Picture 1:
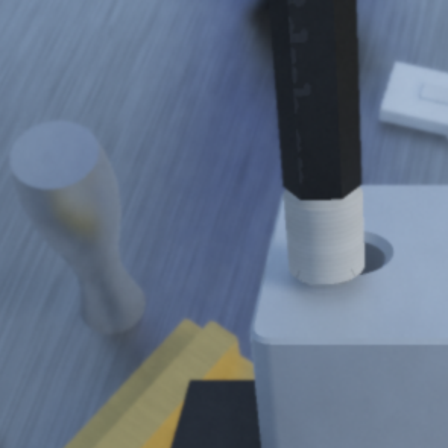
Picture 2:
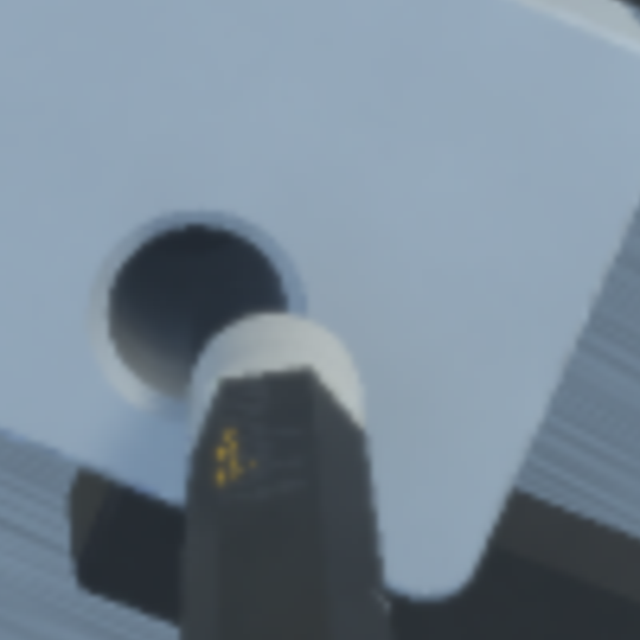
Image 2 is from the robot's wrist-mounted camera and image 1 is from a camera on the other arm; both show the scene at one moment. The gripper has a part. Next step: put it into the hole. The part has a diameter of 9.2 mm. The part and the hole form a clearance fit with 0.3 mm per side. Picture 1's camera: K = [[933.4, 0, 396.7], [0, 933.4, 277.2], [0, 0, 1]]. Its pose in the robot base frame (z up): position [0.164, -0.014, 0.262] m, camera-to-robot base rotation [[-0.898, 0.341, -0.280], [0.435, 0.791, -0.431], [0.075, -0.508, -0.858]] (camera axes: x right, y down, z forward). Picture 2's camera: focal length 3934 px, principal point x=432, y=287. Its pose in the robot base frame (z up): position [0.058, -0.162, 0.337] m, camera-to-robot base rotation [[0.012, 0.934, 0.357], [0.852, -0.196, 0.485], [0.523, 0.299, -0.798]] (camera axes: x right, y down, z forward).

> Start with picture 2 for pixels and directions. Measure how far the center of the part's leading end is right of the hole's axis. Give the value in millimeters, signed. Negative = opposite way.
4.1
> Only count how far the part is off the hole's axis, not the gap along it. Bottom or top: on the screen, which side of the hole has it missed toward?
bottom
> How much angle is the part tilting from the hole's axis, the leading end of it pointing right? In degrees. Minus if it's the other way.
1
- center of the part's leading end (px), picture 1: x=327, y=272
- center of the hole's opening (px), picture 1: x=347, y=252
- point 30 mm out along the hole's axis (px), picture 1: x=339, y=16
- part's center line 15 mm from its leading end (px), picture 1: x=321, y=158
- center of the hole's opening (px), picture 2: x=198, y=317
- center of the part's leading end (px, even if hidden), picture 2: x=274, y=392
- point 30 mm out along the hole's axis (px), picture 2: x=208, y=462
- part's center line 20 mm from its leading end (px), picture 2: x=278, y=491
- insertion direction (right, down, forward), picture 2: [-0.07, -0.22, 0.97]
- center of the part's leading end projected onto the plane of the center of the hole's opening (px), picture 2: x=274, y=391
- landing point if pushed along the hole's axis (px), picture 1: x=327, y=274
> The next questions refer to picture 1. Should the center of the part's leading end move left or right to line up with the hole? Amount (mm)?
2.6 mm right
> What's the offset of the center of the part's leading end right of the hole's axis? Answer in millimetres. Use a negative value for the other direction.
-2.6
